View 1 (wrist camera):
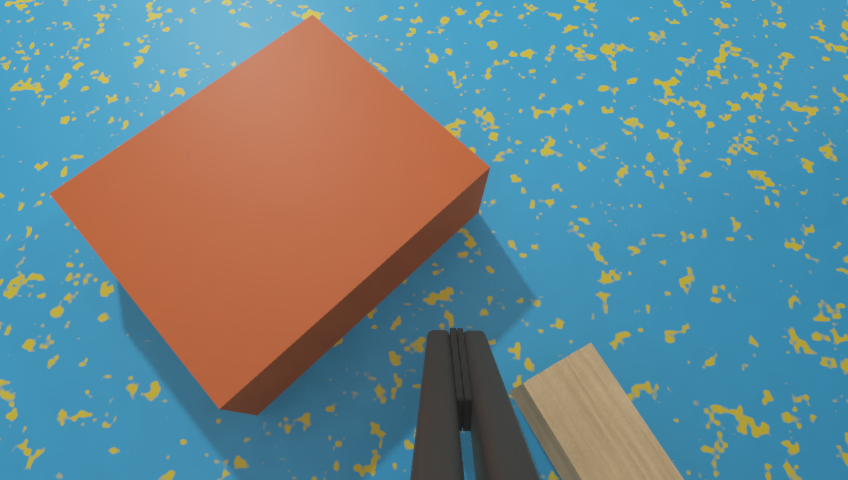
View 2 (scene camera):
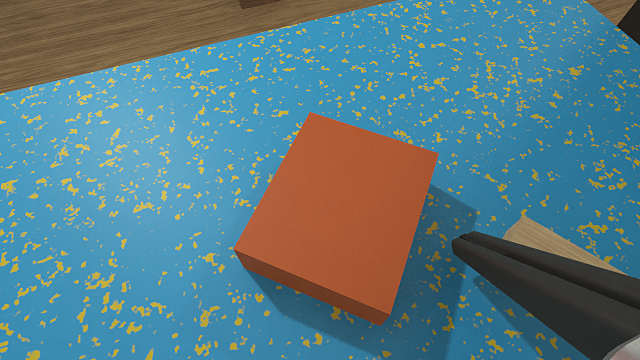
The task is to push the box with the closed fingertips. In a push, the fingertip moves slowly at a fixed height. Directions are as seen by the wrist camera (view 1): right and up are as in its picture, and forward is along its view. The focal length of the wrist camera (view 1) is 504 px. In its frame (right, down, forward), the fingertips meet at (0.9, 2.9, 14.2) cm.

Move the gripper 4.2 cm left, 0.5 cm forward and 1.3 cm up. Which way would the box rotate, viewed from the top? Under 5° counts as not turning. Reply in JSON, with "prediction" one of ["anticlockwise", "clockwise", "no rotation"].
{"prediction": "clockwise"}
